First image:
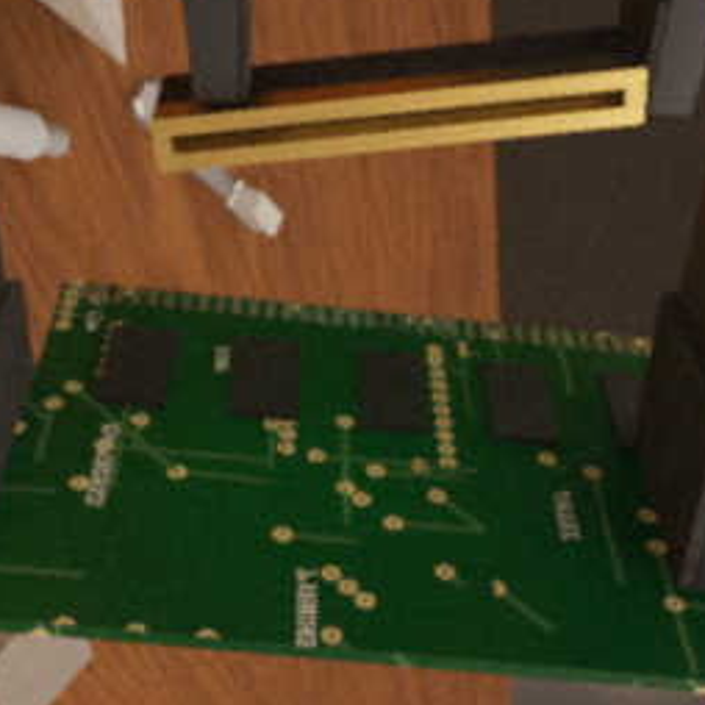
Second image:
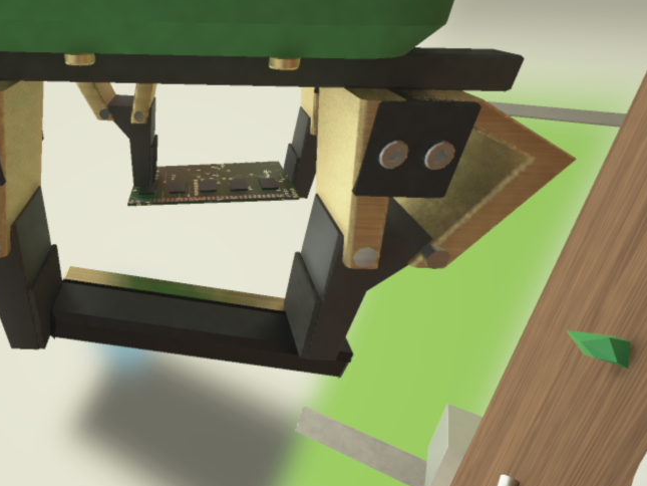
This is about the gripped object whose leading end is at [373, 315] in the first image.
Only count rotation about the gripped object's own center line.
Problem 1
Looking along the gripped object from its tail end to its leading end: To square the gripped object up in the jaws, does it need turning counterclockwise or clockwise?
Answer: counterclockwise
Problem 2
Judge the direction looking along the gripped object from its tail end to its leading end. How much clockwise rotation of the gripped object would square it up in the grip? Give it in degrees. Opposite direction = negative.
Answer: -6
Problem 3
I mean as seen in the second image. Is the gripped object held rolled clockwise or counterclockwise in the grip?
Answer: counterclockwise
